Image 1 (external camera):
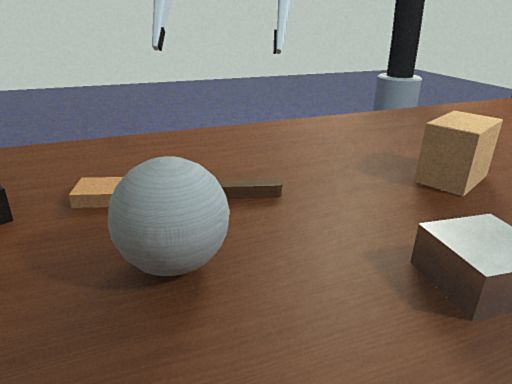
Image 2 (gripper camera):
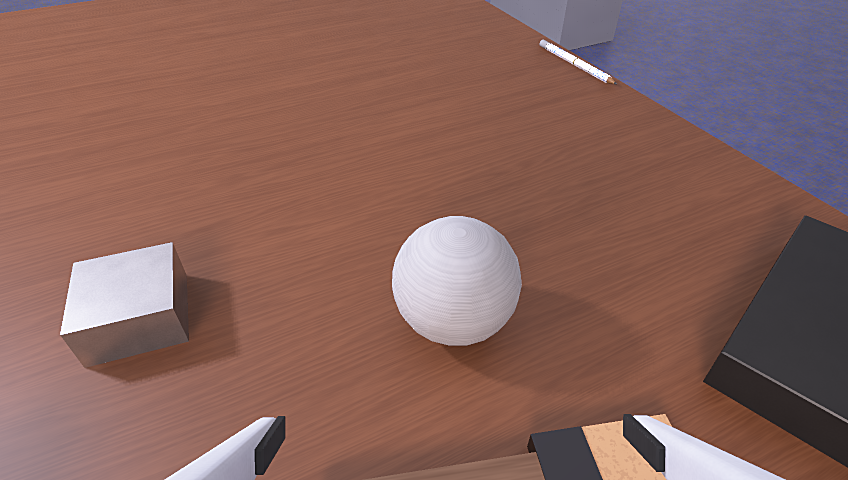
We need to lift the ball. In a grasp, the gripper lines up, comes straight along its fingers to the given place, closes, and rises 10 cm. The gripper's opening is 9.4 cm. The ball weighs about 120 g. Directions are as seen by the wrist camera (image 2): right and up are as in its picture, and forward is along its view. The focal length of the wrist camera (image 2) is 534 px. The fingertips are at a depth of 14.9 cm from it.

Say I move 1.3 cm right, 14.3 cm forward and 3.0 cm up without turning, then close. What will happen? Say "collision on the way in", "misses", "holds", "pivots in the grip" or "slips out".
holds

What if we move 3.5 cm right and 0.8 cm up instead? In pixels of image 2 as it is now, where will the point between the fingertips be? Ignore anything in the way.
[580, 395]

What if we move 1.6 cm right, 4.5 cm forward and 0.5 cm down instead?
[490, 395]

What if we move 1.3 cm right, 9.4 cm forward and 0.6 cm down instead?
[471, 366]

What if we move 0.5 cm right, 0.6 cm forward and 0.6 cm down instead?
[469, 439]

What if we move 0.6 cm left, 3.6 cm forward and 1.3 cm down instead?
[431, 426]
